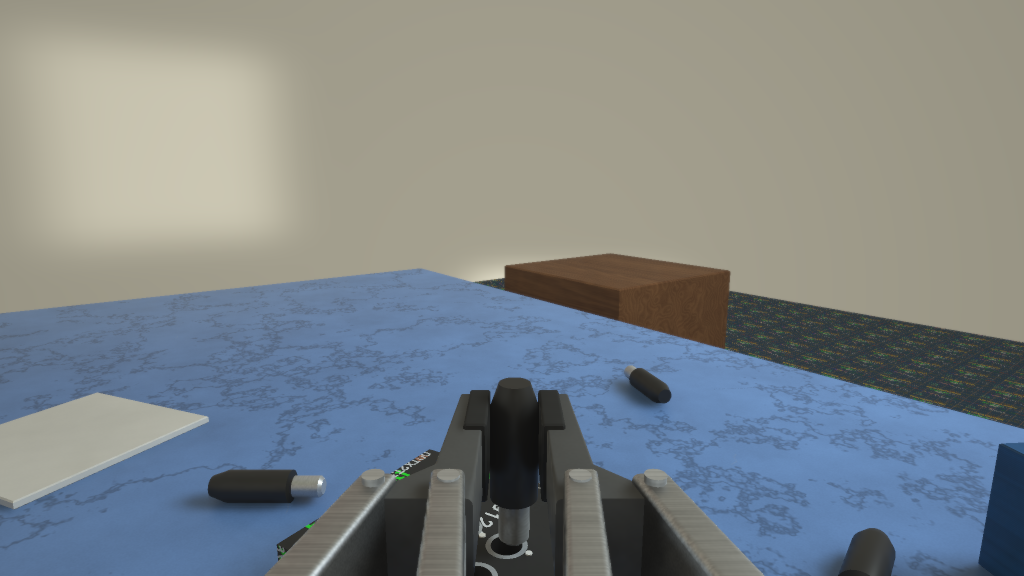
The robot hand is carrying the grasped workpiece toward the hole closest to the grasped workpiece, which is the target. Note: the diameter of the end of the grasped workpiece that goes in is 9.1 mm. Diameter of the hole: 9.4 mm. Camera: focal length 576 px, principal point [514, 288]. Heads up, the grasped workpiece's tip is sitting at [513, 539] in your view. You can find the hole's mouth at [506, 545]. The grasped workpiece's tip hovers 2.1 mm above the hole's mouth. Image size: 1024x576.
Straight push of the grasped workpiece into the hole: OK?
No. Move the grasped workpiece 2 mm left. Then slide it straight in.
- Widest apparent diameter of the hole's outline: 32 px
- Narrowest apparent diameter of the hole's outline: 20 px
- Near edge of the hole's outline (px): [506, 555]
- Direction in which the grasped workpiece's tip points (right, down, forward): [-0.01, 0.98, 0.20]
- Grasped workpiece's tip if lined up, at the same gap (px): [506, 538]
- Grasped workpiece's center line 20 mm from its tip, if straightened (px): [513, 476]
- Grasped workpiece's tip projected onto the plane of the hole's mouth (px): [513, 545]
